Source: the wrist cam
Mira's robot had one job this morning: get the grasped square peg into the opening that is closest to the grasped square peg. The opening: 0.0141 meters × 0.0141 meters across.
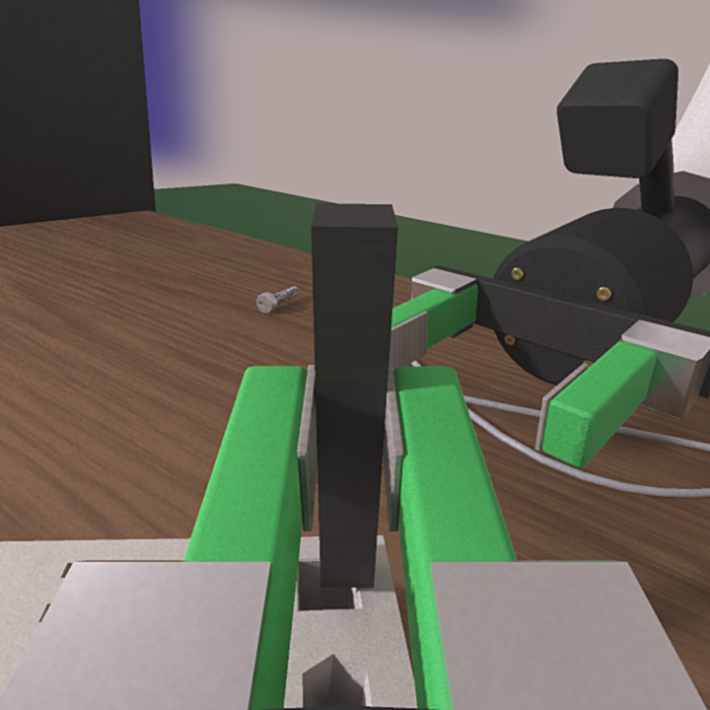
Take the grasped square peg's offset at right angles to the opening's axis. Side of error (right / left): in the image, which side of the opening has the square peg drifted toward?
Right

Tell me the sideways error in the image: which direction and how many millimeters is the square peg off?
Right, 4 mm

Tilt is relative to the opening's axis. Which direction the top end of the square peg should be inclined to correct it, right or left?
It should be inclined to the right.

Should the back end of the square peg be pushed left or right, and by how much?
Right, 4°

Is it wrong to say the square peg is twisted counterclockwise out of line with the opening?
Yes

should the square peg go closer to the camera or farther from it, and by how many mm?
closer to the camera, 4 mm

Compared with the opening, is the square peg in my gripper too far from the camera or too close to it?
It's too far from the camera.

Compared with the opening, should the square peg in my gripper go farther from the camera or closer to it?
It should go closer to the camera.

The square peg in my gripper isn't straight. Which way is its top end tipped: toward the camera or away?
Toward the camera.
